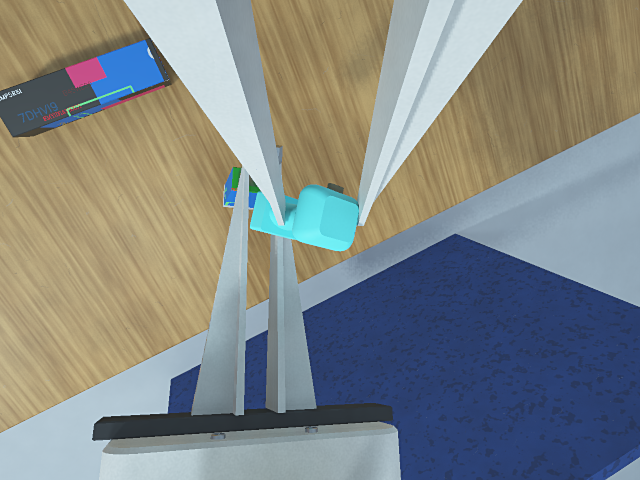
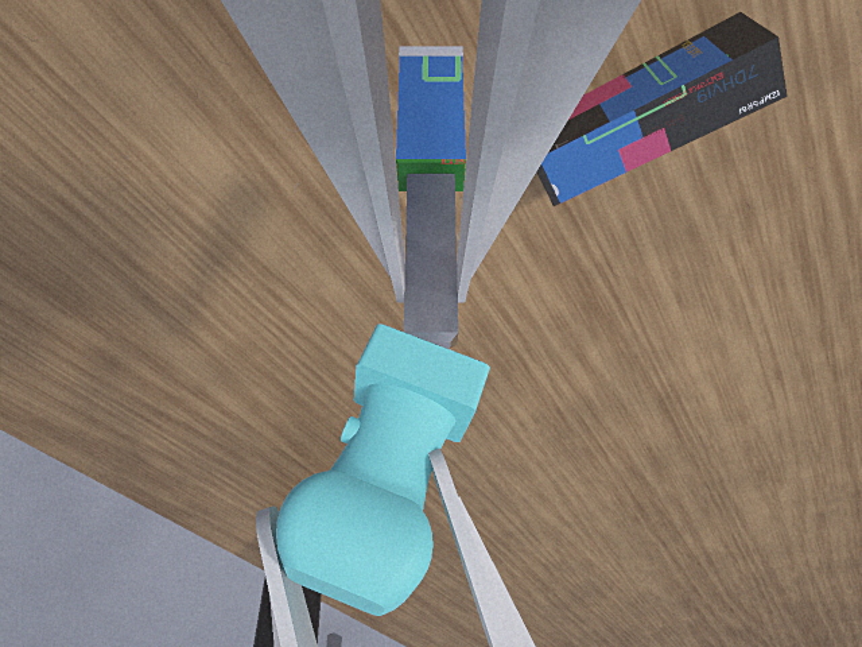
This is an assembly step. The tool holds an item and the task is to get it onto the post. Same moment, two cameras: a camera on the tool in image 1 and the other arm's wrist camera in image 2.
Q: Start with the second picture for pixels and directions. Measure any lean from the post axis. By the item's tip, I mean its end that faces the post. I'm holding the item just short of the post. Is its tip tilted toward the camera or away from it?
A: Away from the camera.
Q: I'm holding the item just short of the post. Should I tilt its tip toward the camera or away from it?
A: Toward the camera.
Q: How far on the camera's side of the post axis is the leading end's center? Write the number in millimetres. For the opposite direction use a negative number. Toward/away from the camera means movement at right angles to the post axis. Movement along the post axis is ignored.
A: +33
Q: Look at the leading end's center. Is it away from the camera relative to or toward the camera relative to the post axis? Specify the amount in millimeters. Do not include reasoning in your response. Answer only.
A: toward, 33 mm
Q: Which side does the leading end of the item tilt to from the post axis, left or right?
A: right
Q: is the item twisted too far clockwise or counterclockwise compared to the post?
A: clockwise
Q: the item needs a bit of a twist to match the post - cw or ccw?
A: ccw
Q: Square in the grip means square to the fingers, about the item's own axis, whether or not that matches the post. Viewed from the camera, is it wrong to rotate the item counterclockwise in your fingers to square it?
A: No
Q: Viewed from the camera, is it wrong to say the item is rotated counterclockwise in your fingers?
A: Yes
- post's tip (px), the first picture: x=268, y=150
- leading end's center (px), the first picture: x=275, y=215
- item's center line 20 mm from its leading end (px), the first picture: x=304, y=217
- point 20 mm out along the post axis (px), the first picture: x=279, y=134
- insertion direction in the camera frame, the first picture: [-0.32, 0.12, 0.94]
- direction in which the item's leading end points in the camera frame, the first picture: [-0.60, -0.07, 0.79]
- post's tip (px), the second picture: x=430, y=345
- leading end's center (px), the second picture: x=427, y=364
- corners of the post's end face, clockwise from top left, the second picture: x=411, y=342, x=450, y=342, x=450, y=348, x=411, y=348
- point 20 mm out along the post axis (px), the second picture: x=430, y=424
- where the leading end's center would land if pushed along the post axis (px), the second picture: x=428, y=276
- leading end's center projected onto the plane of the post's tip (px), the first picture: x=266, y=223
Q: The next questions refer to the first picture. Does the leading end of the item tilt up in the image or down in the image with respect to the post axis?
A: up
